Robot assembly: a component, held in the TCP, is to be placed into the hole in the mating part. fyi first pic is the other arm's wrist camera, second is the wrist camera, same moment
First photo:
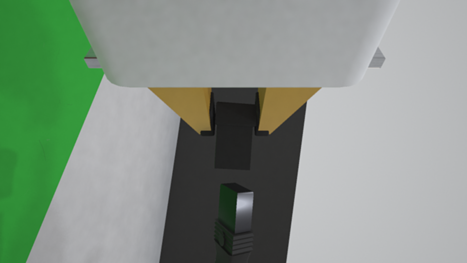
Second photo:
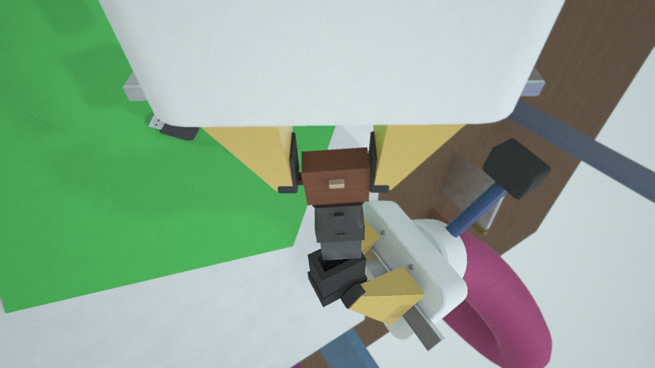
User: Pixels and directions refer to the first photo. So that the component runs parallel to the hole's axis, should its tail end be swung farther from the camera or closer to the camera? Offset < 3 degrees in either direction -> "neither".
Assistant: neither
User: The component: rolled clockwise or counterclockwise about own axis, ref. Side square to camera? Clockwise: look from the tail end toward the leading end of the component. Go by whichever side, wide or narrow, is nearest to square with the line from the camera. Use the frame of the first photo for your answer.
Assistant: Clockwise
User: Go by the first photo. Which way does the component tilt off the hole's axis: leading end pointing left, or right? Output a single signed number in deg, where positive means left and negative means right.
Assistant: -0.3
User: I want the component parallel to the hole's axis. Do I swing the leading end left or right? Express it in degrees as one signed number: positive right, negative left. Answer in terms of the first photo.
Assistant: -0.3
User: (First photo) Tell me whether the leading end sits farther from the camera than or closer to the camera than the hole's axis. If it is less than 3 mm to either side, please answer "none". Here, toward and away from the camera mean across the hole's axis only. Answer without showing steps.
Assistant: none
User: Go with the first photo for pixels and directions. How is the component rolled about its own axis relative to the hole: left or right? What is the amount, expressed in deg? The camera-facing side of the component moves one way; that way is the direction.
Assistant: Right, 25.6 degrees
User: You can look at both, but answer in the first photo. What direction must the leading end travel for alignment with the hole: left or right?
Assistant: Left
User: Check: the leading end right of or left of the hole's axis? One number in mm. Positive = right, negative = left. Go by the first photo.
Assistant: 4.5
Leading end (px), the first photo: (236, 187)
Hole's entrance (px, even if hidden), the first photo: (230, 165)
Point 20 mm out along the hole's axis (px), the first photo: (228, 197)
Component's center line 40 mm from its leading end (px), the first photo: (231, 249)
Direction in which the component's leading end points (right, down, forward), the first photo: [0.07, -1.00, -0.05]
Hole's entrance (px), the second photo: (336, 256)
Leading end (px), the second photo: (341, 250)
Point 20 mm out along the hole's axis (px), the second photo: (336, 240)
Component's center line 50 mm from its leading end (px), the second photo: (337, 201)
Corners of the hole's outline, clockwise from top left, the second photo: (316, 257), (347, 242), (357, 256), (324, 272)
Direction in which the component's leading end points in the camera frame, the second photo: [0.06, 0.63, 0.78]
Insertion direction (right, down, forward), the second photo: [0.03, 0.64, 0.77]
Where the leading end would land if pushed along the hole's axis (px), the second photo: (341, 261)
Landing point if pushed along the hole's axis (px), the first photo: (237, 165)
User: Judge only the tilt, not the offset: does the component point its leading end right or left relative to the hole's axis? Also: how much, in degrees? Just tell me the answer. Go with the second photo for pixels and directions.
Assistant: Right, 2.0 degrees
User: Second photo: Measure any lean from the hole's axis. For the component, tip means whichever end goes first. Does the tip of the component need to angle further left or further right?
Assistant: Further left
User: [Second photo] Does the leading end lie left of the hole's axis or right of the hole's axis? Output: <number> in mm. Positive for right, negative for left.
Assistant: 2.9
